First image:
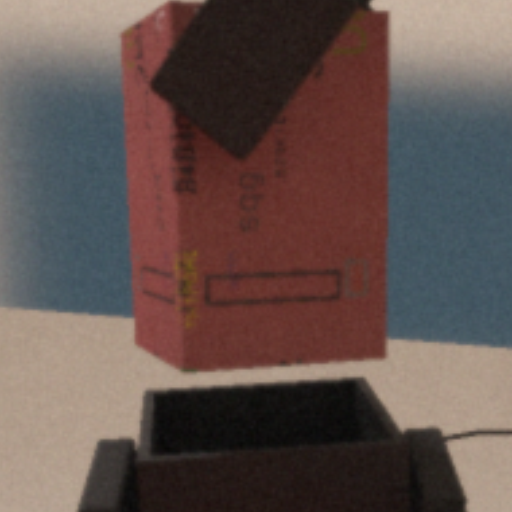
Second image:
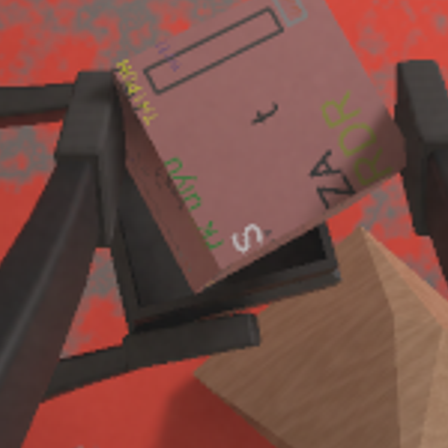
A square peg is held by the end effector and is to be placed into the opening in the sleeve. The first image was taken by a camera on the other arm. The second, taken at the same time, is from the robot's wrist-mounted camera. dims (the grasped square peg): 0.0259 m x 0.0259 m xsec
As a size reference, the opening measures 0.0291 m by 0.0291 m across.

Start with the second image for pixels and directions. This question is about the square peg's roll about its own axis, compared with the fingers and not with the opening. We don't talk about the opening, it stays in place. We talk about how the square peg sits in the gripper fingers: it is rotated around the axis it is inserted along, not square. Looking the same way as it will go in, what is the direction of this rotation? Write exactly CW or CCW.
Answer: CCW
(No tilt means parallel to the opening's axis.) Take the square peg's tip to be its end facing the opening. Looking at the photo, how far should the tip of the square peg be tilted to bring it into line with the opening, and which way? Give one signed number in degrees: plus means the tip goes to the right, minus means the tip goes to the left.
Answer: 5°
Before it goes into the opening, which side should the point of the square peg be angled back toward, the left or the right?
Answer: It should be angled back toward the right.
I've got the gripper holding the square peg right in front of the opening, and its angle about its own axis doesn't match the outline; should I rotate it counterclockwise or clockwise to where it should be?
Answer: Rotate it 15° clockwise.
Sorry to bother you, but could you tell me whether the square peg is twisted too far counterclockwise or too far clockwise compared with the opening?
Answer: Counterclockwise
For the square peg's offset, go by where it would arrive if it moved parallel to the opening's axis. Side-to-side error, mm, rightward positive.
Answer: 2.8 mm
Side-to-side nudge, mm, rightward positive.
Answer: -2.8 mm
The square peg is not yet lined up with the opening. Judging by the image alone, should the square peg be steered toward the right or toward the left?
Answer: Toward the left
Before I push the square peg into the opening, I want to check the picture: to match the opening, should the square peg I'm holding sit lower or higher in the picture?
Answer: lower
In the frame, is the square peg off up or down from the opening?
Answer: up
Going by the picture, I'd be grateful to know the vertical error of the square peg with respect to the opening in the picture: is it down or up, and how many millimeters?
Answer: Up, 1.4 mm
